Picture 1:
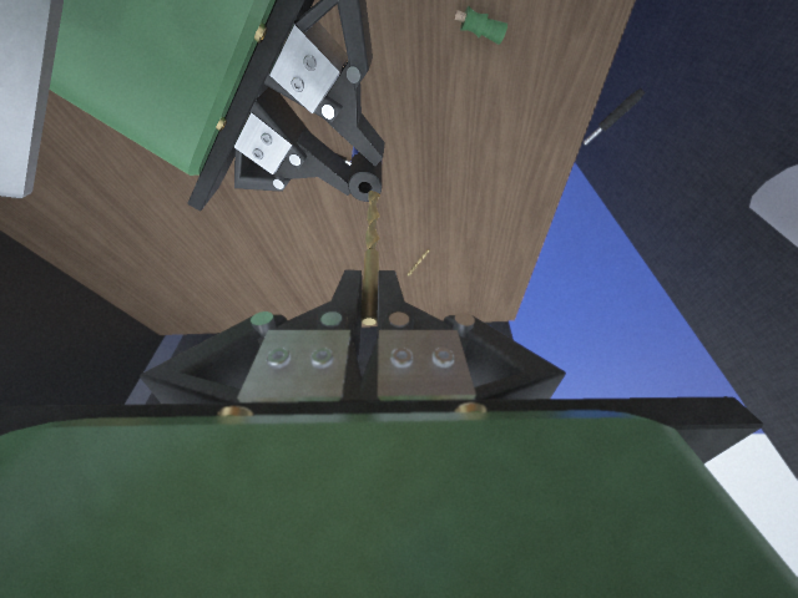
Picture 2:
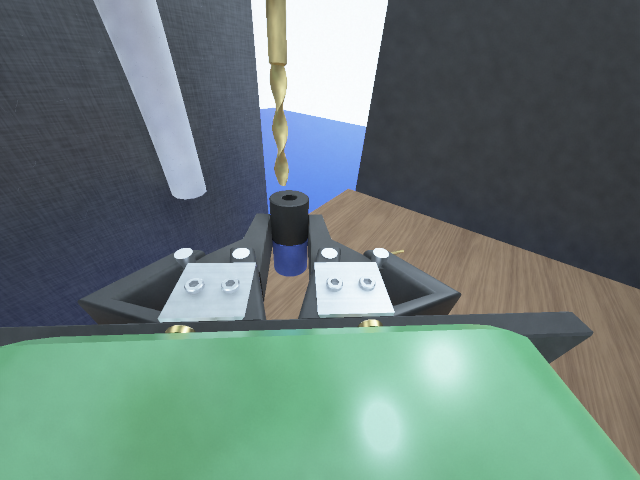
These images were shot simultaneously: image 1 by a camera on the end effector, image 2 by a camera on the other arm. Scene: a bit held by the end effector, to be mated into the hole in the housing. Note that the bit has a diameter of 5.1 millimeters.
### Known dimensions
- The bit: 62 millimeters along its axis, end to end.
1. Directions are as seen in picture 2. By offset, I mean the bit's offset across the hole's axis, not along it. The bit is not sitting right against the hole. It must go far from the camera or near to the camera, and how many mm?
Near to the camera, by 3.2 mm.
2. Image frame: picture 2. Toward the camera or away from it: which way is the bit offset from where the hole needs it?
Away
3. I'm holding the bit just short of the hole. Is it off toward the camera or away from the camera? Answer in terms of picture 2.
It's off away from the camera.
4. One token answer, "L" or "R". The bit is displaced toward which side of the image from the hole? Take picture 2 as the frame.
L
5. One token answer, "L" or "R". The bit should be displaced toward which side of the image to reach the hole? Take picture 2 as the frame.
R
